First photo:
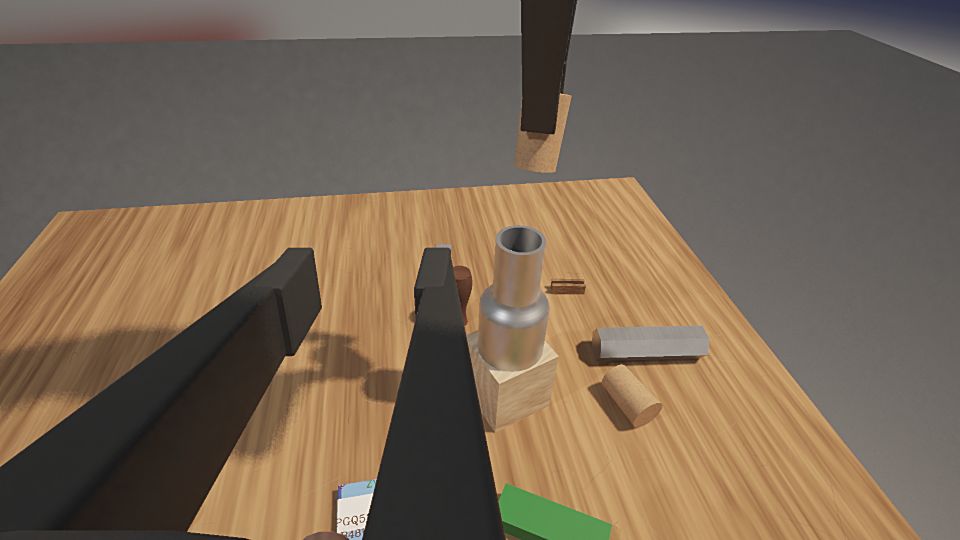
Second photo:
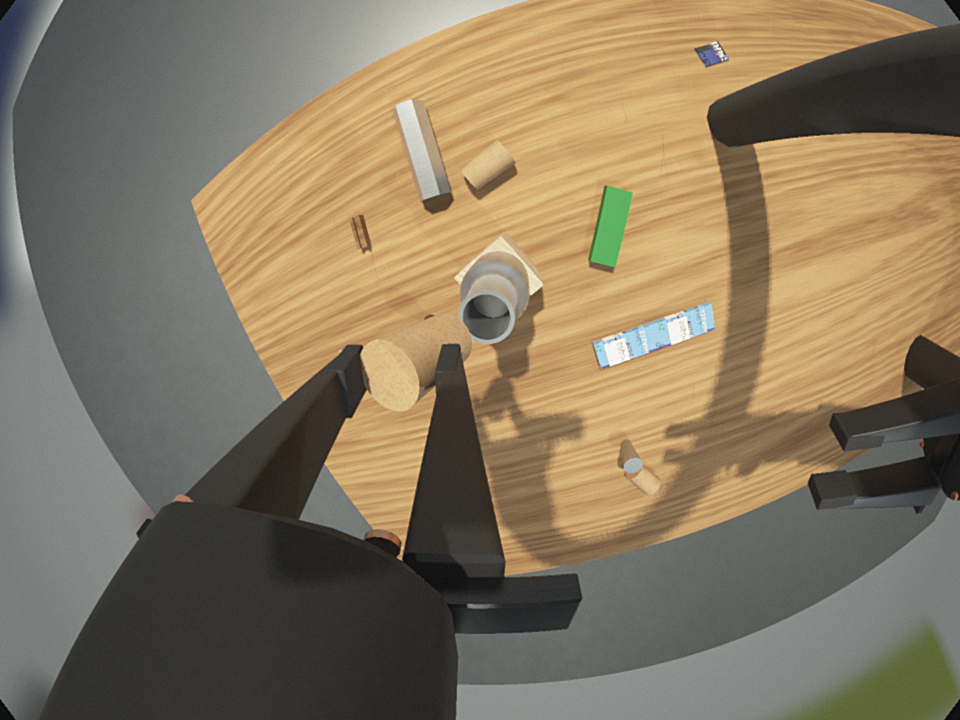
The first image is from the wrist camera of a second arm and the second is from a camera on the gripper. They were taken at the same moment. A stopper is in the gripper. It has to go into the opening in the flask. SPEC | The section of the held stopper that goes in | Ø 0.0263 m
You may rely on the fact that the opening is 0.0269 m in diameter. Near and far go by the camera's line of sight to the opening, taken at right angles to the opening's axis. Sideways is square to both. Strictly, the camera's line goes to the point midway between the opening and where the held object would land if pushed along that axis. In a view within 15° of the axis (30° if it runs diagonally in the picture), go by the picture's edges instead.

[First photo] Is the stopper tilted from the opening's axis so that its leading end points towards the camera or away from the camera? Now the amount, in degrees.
towards, 19 degrees
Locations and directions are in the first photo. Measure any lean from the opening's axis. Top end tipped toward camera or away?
away
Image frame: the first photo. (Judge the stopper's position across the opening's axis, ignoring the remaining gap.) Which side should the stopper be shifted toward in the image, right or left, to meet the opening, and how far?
Left, 4.0 mm
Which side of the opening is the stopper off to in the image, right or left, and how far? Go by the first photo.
Right, 4.0 mm
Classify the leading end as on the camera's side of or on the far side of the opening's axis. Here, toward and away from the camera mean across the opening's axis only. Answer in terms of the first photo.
far side
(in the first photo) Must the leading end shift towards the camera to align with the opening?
yes
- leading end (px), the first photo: (534, 168)
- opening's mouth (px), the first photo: (520, 239)
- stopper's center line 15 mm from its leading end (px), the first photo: (539, 142)
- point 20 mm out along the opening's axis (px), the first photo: (523, 213)
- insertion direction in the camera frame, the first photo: [-0.03, 0.77, 0.64]
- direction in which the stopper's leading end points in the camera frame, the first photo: [-0.12, 0.92, 0.36]
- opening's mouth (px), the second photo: (486, 317)
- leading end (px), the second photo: (447, 340)
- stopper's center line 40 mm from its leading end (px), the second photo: (392, 373)
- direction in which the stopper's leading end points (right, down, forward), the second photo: [0.43, -0.34, 0.83]
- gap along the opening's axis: 44.1 mm
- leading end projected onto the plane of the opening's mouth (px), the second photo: (463, 311)
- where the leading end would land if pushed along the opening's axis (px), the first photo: (528, 228)
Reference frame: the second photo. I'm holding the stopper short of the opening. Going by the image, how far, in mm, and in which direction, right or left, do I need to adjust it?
13.2 mm, right
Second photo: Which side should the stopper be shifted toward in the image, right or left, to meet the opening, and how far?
Right, 13.2 mm
